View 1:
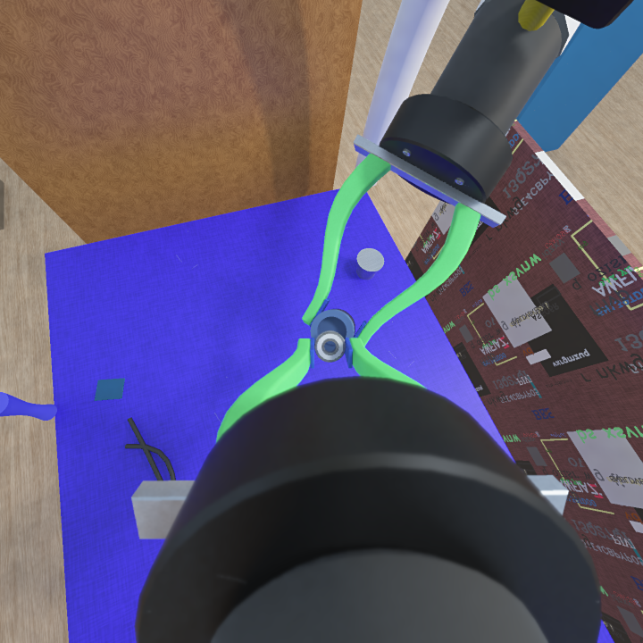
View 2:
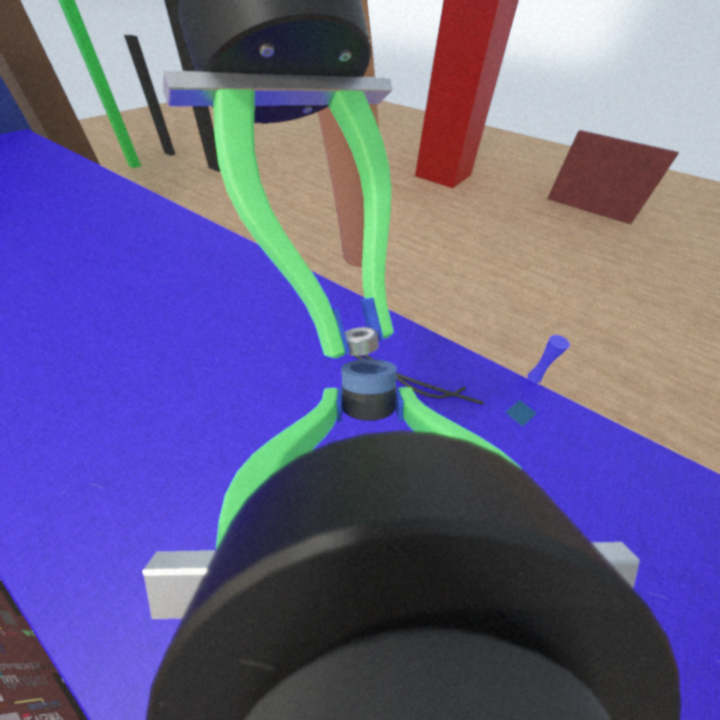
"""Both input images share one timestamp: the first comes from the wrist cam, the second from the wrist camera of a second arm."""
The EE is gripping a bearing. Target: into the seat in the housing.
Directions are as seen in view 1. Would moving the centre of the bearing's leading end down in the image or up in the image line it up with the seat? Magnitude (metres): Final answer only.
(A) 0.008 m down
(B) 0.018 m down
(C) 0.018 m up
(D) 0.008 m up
D
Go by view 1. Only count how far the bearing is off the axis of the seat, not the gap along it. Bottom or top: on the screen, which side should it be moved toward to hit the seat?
top
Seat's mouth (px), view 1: [331, 331]
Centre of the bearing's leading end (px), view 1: [329, 345]
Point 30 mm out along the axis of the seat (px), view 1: [324, 337]
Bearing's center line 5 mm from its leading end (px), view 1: [329, 346]
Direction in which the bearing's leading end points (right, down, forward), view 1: [-0.02, -0.02, 1.00]
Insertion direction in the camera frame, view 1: [0.17, -0.08, 0.98]
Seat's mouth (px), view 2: [369, 367]
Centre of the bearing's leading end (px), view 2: [360, 347]
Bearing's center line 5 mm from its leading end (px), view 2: [359, 338]
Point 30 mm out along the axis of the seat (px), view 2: [369, 310]
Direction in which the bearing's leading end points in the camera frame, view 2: [0.13, 0.89, 0.45]
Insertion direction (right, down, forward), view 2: [0.00, 0.95, 0.31]
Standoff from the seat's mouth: 0.009 m
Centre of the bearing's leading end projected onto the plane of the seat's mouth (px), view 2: [360, 363]
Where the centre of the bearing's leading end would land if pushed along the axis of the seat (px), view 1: [331, 343]
